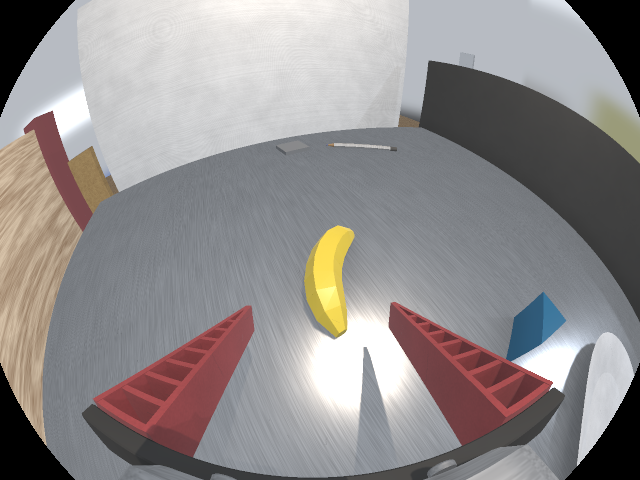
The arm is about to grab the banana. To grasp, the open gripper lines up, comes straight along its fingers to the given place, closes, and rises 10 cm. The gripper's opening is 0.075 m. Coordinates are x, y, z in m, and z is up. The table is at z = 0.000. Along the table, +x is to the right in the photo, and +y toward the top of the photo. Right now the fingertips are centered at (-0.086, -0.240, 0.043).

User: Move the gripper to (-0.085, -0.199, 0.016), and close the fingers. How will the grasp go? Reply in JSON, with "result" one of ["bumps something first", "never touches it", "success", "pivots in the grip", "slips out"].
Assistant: {"result": "success"}

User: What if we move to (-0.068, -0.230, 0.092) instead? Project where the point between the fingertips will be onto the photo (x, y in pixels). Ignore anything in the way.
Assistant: (368, 239)

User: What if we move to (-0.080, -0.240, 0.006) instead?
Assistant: (329, 340)

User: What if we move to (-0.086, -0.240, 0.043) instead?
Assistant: (321, 319)
